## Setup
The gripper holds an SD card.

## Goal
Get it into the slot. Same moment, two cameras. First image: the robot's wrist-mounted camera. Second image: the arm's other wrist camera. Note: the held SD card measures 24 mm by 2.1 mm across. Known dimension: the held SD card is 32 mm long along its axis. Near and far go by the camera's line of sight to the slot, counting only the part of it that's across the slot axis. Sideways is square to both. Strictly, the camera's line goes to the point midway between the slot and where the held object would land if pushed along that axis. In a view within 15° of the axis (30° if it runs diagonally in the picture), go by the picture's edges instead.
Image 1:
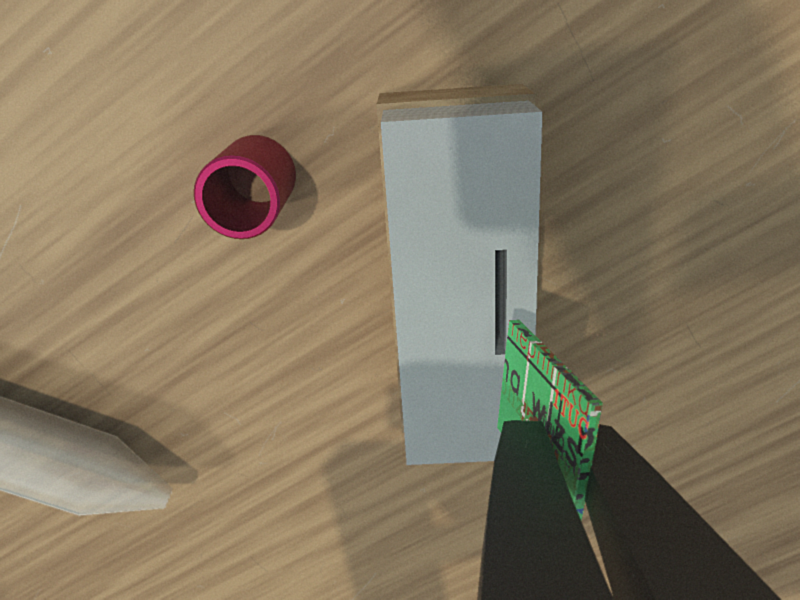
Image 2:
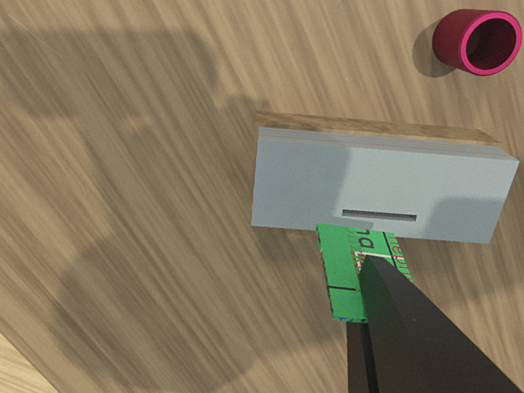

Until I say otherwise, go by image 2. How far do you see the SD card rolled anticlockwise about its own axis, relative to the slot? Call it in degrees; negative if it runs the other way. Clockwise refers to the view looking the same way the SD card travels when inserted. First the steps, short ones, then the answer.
Across its leading end, its midline runs from [316, 224] to [392, 235]
Matched to the slot, that would run from [315, 228] to [394, 231]
So it's rolled about 7° clockwise
Final answer: -7
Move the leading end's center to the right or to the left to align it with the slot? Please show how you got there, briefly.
Leading end at [354, 230], slot at [379, 215]
Gap along the axis ≈ 11.2 mm
Pushed straight in, it lands at [348, 212]
Its miss has a component of 27.2 px to the left
Scale that way ≈ 3.16 px/mm
Offset = 27.2 / 3.16 = 8.6 mm
Final answer: right
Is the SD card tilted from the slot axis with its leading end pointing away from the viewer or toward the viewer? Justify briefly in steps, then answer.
If it were straight, the SD card would be seen about 32° from end-on
It's seen about 45° from end-on
Its tail end leans 45 - 32 = 13° away from the viewer, so its leading end points toward the viewer
Final answer: toward
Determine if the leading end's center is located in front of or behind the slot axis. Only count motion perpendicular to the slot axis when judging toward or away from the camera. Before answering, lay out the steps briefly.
Image 2: leading end at [354, 230], slot at [379, 215]
Image 1: leading end at [507, 374], slot at [500, 304]
Let g be the gap along the axis, d the offset away from image 2's camera, and s the offset to the right in image 2
s ≈ -8.6 mm
In image 2 it looks 0.8 mm out along the axis: 0.52 g + 0.85 d + 0.05 s = 0.8
In image 1 it looks 13.8 mm out along the axis: 0.46 g - 0.25 d - 0.85 s = 13.8
Solving: g = 11.2 mm, d = -5.4 mm
Final answer: in front
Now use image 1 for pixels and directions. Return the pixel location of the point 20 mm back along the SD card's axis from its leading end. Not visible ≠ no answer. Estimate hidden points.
[551, 429]
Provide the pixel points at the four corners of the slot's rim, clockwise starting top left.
[495, 250], [507, 249], [506, 354], [495, 355]
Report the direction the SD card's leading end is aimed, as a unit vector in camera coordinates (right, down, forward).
[-0.22, -0.36, 0.91]
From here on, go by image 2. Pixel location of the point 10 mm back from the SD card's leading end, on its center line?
[361, 254]
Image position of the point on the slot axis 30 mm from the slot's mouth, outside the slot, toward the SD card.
[407, 270]
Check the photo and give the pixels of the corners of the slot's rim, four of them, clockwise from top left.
[342, 209], [417, 215], [415, 221], [341, 215]
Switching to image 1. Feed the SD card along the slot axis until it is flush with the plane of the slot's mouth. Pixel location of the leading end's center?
[500, 346]
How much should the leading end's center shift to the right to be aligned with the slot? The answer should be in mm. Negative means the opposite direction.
2.6
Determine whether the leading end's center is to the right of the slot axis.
no
